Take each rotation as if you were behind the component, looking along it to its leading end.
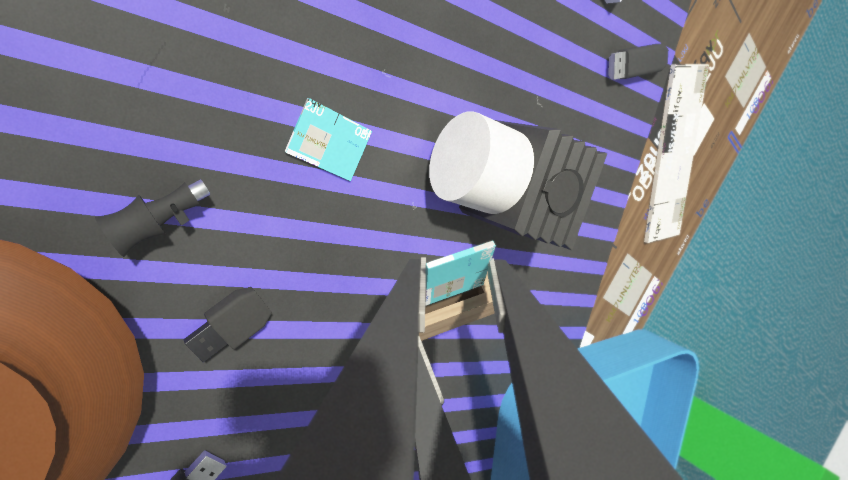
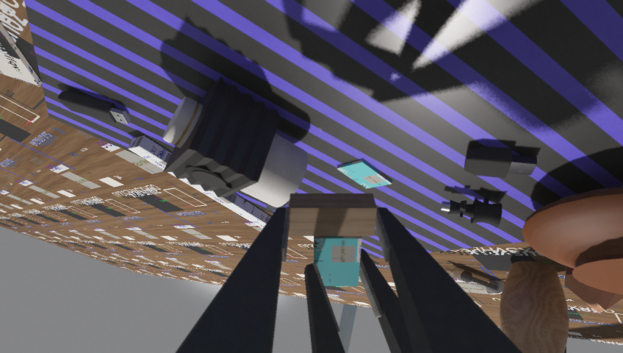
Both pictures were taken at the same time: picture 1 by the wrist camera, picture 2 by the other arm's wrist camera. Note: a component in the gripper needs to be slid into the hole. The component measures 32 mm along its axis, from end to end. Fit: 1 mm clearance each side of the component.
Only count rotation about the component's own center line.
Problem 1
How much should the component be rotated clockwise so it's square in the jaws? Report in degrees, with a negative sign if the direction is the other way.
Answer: 22
